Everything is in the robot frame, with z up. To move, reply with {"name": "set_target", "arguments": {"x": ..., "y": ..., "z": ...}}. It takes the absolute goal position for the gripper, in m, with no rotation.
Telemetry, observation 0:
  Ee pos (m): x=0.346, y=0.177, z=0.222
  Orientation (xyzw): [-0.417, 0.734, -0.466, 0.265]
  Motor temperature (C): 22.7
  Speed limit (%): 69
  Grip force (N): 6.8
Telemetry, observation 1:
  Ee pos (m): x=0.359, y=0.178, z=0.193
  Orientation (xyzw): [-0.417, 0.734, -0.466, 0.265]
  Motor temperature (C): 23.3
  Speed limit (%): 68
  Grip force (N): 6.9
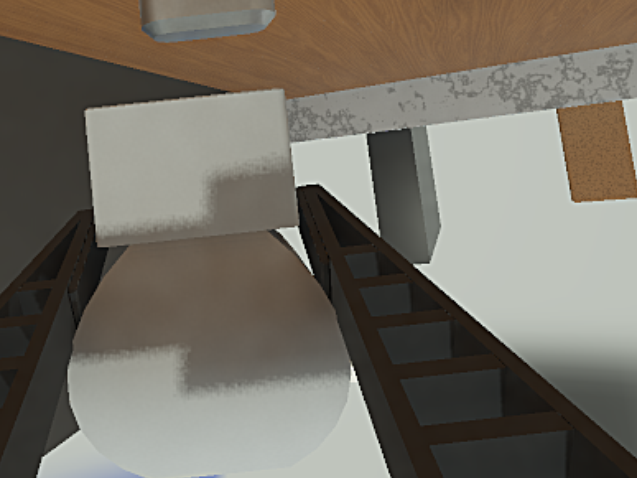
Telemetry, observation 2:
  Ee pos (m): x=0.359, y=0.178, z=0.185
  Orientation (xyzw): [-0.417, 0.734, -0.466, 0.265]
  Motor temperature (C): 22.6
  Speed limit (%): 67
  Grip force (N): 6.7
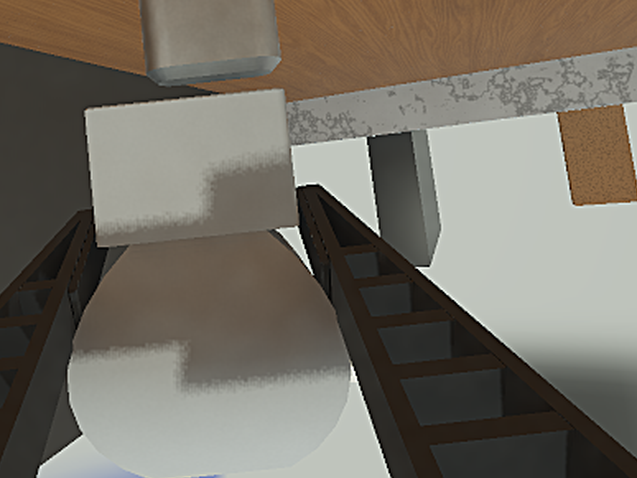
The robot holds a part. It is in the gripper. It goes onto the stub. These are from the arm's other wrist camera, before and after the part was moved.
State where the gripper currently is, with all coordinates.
x=0.359, y=0.178, z=0.185
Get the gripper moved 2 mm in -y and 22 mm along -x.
{"name": "set_target", "arguments": {"x": 0.337, "y": 0.176, "z": 0.185}}
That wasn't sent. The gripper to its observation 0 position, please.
{"name": "set_target", "arguments": {"x": 0.346, "y": 0.177, "z": 0.222}}
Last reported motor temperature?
22.6 C
